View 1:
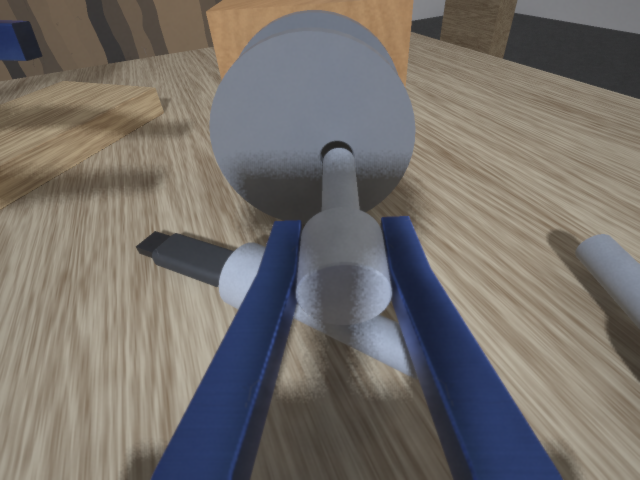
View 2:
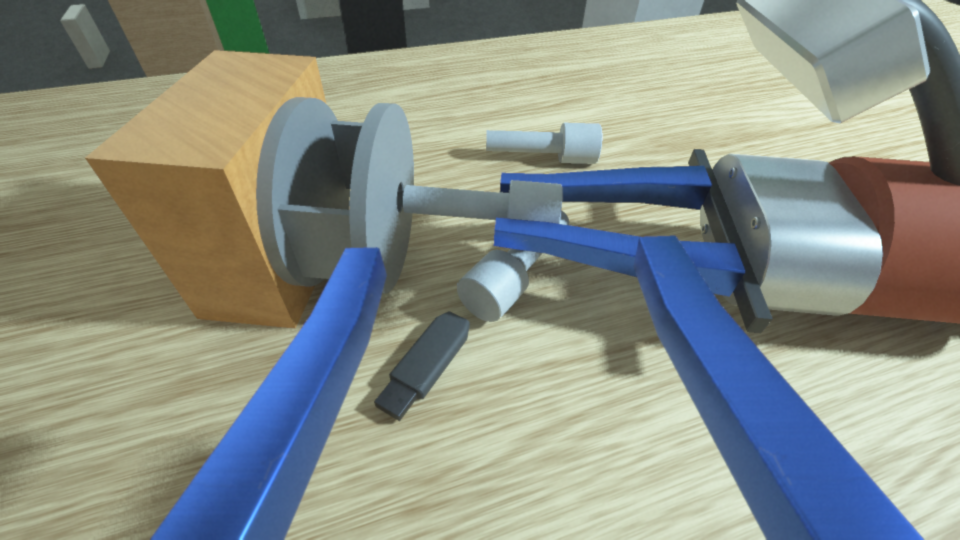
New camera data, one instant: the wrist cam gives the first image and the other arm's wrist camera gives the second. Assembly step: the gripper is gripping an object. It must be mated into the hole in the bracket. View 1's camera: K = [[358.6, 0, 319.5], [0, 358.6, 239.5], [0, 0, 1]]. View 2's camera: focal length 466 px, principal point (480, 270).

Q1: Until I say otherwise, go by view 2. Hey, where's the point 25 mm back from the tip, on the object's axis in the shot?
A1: (459, 203)

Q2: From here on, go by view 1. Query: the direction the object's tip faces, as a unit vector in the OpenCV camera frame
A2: [0.02, -0.66, 0.75]

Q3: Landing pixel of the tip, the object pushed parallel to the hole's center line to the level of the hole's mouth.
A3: (338, 159)

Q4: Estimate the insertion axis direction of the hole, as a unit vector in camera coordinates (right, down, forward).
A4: [0.02, -0.66, 0.75]

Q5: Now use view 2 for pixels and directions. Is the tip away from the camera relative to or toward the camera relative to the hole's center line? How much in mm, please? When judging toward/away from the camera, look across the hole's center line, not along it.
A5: 1.4 mm away

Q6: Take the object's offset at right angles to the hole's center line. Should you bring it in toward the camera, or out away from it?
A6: In toward the camera

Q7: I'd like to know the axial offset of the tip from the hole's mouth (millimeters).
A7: 2.4

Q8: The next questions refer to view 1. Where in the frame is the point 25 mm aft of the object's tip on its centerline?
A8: (340, 197)

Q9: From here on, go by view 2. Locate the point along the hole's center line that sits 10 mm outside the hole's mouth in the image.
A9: (421, 199)

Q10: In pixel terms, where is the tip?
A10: (406, 198)

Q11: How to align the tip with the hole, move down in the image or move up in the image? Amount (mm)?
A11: 0.5 mm up

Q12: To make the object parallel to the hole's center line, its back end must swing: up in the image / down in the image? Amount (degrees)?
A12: 0°

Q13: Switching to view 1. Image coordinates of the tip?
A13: (338, 162)

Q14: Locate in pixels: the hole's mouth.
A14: (336, 156)

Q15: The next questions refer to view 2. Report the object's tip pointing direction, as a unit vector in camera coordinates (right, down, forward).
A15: [-0.99, -0.09, 0.05]

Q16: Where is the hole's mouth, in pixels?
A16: (400, 197)

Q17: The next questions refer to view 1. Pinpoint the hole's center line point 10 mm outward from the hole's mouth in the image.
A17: (337, 169)

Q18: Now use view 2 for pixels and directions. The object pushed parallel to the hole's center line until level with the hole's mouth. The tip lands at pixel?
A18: (401, 198)
